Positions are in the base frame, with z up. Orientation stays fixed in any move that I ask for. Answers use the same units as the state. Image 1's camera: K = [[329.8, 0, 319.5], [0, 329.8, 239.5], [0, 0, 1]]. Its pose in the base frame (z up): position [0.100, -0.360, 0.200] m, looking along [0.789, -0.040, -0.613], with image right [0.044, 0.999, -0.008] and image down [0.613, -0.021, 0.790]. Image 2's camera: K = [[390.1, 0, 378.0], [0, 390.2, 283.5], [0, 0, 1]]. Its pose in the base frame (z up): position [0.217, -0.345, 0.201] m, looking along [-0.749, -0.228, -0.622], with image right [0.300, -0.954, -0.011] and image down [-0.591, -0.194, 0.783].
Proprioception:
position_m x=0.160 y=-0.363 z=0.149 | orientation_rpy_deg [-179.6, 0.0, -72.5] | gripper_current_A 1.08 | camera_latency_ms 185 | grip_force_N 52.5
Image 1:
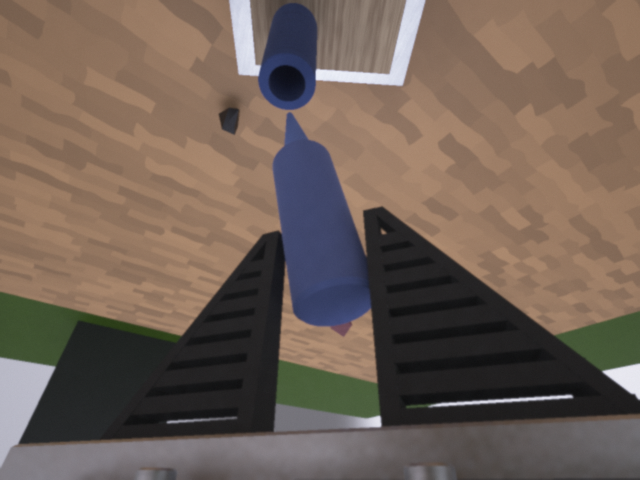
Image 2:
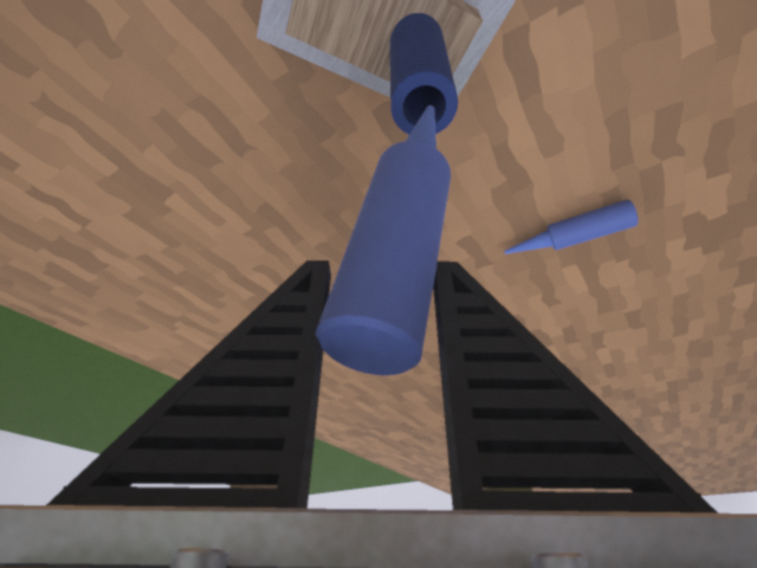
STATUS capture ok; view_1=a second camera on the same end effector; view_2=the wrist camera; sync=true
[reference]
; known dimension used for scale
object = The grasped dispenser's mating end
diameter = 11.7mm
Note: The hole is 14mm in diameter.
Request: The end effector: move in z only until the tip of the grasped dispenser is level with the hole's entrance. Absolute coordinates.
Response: x=0.160 y=-0.363 z=0.137
